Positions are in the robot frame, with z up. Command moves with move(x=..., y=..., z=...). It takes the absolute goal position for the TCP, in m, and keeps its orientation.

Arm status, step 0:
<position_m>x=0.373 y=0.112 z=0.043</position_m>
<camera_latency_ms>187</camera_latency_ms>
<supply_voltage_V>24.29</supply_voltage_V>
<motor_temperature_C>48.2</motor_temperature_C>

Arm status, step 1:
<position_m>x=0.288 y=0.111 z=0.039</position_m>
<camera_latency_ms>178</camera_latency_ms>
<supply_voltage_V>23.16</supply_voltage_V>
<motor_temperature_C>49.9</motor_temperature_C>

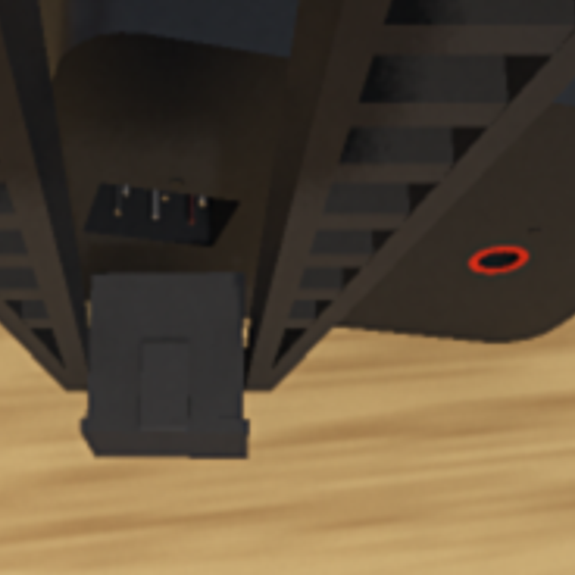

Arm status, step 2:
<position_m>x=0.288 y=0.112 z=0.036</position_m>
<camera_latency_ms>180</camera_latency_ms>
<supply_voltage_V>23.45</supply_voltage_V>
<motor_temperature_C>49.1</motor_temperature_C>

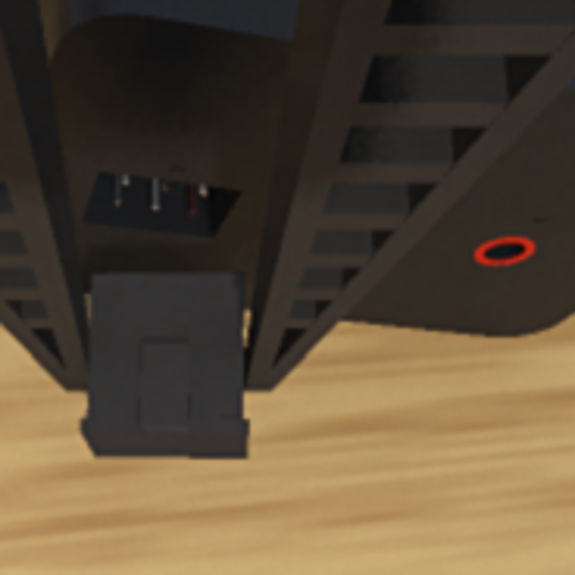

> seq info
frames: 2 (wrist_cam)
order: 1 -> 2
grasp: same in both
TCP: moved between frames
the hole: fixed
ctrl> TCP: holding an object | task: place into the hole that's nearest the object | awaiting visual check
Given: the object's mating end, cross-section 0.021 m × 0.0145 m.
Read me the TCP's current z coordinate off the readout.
0.036

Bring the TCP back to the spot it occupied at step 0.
move(x=0.373, y=0.112, z=0.043)

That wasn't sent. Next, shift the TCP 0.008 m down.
move(x=0.288, y=0.112, z=0.028)

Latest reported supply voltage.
23.45 V
